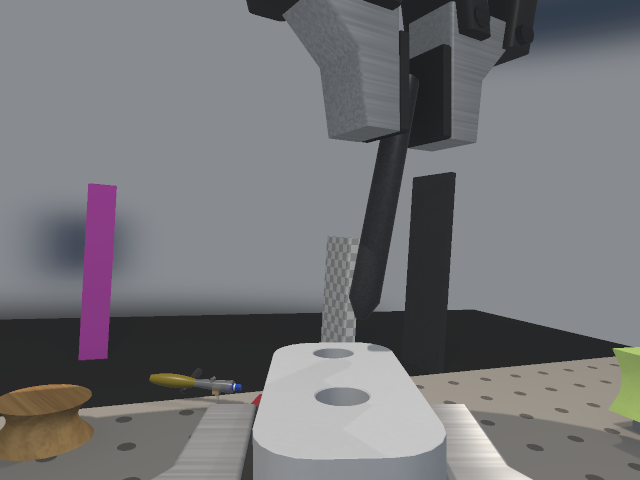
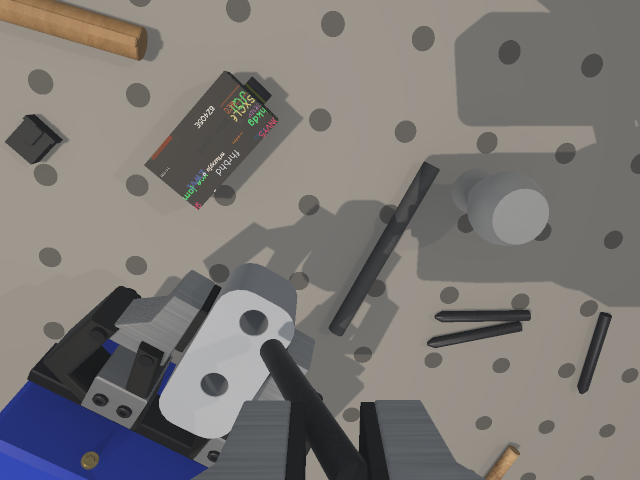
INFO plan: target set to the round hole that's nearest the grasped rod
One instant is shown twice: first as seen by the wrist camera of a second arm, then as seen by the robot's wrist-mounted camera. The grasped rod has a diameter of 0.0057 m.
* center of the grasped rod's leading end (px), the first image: [360, 318]
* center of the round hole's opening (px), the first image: [333, 352]
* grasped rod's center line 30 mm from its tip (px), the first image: [388, 168]
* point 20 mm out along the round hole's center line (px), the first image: [332, 241]
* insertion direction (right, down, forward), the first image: [0.01, 1.00, 0.02]
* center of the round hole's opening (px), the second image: [253, 323]
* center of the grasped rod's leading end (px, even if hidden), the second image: [268, 344]
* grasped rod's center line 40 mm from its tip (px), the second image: [327, 440]
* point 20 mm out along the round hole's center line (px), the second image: [241, 368]
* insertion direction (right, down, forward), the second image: [-0.01, -0.30, 0.95]
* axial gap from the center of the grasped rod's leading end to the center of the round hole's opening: 6.0 mm
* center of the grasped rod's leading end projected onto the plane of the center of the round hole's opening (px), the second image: [270, 332]
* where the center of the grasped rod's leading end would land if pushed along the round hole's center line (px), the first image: [360, 352]
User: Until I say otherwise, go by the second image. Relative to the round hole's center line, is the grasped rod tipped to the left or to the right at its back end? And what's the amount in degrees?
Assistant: right, 17°
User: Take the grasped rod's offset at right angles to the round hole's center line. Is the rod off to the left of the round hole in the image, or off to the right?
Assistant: It's off to the right.
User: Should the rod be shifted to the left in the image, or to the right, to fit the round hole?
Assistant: It should be shifted to the left.
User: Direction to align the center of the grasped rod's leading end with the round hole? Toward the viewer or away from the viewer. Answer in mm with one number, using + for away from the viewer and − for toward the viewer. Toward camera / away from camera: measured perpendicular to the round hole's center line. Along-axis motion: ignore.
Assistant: -1.6
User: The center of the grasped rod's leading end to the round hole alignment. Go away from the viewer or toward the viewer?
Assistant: toward
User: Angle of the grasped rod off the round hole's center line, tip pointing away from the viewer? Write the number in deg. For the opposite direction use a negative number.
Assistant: 11
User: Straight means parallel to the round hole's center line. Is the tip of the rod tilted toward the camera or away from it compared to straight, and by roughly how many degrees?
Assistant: Away from the camera, 11°
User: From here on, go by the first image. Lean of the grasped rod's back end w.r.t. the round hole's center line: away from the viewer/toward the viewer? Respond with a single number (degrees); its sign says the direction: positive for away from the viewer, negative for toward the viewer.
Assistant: 17
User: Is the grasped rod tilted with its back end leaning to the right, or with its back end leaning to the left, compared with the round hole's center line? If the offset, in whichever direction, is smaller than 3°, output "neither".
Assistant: right
